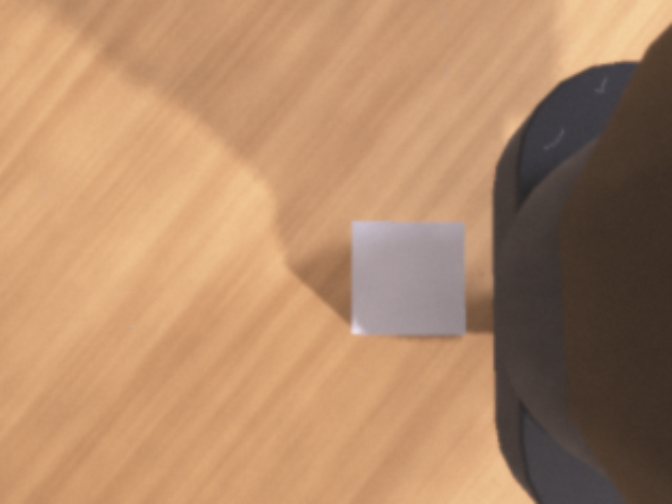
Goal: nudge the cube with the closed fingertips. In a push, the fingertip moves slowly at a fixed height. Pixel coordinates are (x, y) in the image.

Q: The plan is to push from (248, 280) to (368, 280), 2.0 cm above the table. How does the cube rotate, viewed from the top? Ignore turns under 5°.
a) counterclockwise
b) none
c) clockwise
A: b
